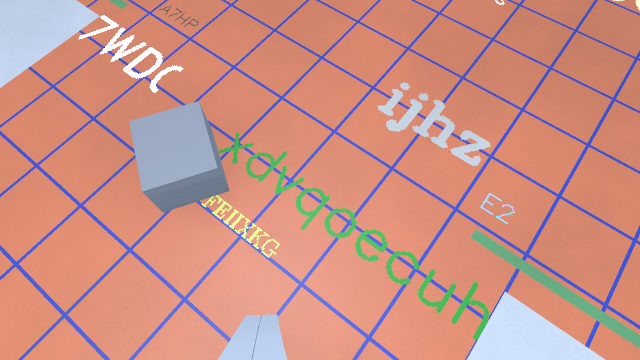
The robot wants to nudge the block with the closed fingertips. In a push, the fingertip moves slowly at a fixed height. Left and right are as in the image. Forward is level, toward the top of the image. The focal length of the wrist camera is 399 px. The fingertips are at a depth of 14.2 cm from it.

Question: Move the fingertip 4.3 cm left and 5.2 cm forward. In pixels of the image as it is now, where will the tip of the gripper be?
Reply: (166, 186)

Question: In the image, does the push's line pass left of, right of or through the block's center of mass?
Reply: Left of it

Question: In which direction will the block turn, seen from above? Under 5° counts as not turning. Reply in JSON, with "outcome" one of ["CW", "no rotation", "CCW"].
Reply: {"outcome": "CW"}

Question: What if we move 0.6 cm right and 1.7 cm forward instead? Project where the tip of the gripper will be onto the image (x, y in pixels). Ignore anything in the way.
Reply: (281, 270)

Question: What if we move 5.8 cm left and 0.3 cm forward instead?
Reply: (104, 310)

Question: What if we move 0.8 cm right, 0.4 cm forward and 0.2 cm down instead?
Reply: (286, 307)

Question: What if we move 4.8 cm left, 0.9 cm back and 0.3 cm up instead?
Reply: (120, 345)
